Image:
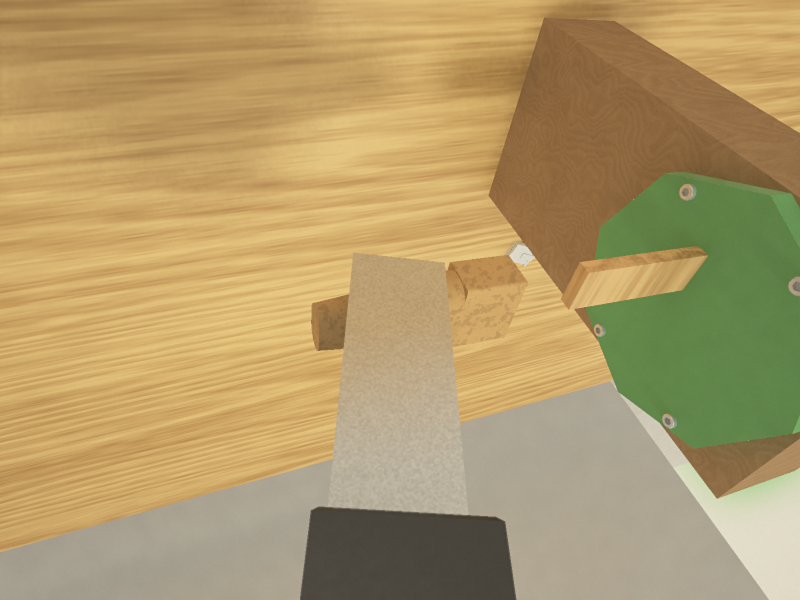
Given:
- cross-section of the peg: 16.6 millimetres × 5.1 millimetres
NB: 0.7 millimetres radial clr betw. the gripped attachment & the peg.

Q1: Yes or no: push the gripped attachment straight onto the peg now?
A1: Yes. It's lined up and straight, so slide it straight on.
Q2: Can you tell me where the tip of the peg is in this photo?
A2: (574, 286)
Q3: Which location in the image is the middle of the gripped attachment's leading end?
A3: (506, 297)
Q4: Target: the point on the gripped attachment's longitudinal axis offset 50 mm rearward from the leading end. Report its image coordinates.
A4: (348, 322)
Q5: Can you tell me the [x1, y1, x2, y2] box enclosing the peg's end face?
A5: [560, 262, 588, 309]
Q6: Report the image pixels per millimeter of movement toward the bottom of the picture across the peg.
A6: 3.1
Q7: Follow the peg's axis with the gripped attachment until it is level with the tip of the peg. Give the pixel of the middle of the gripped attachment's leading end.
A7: (574, 286)
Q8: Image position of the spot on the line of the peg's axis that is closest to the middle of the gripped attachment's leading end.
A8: (506, 297)
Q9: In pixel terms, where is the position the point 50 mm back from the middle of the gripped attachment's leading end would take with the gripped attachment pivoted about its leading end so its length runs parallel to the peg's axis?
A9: (348, 322)
